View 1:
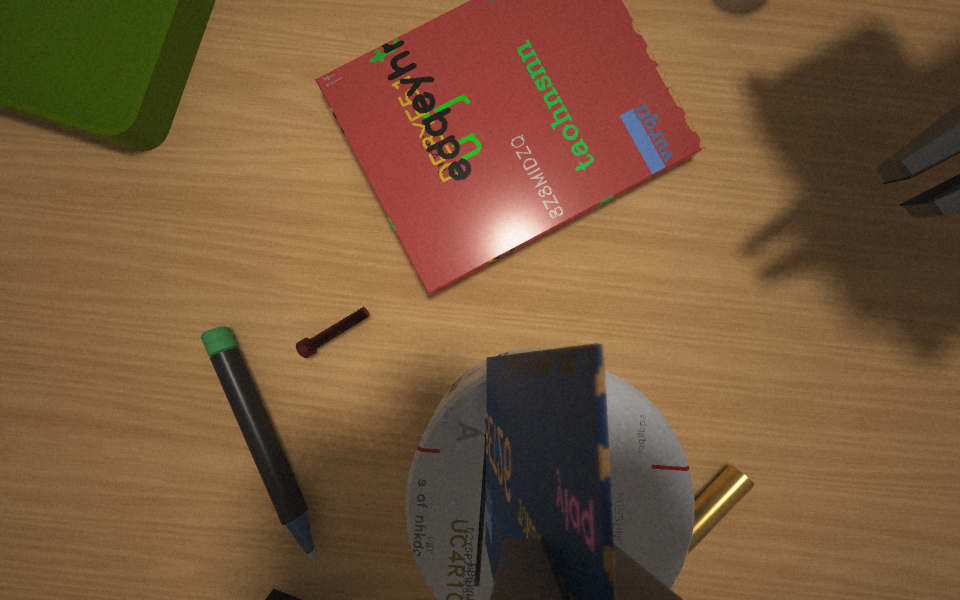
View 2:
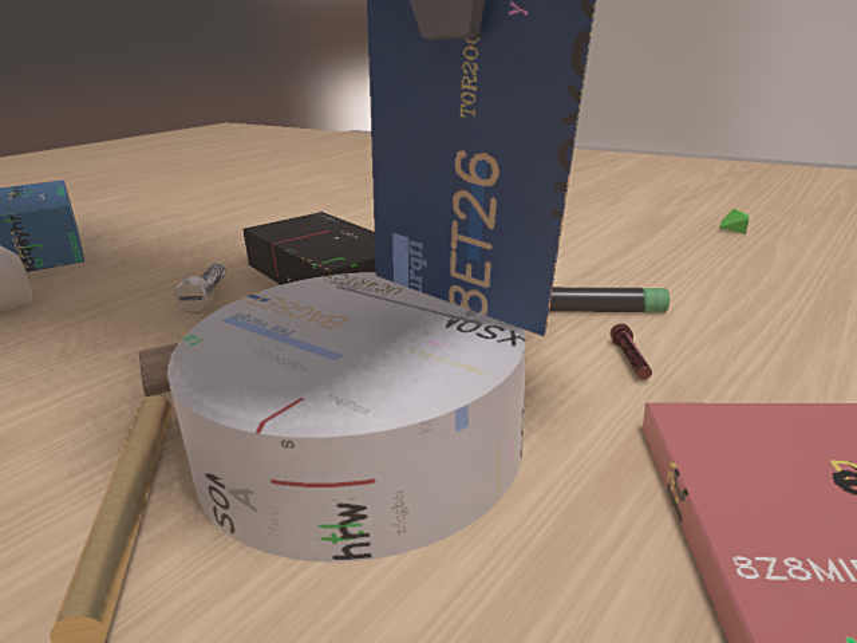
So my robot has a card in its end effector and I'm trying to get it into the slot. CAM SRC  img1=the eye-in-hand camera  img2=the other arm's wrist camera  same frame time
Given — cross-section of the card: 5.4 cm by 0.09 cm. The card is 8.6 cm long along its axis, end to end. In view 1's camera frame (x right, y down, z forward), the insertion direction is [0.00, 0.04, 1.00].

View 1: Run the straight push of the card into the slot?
No. Tilt the card's tail end 6 degrees left and 8 degrees farther from the camera, pivoting on its tip. Roll it 3 degrees clockwise, as seen from its tail end. Move the card 1.2 mm left and 18.3 mm farther from the camera. Then push it straight in.
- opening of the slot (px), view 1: (483, 498)
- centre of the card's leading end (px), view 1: (487, 445)
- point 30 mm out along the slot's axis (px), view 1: (482, 566)
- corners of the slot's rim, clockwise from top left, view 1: (486, 414), (491, 415), (479, 584), (474, 583)
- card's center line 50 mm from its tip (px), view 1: (519, 511)
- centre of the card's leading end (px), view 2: (454, 304)
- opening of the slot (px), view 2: (404, 304)
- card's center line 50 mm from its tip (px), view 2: (464, 122)
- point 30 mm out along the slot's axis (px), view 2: (397, 203)
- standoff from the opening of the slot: 4.0 mm
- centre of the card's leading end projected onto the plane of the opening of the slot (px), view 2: (455, 317)
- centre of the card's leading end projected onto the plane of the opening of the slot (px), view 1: (487, 440)
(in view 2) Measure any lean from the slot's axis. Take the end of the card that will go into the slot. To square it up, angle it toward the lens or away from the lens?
Toward the lens
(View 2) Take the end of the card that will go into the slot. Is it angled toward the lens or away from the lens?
Away from the lens
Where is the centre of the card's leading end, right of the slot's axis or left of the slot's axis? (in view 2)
right
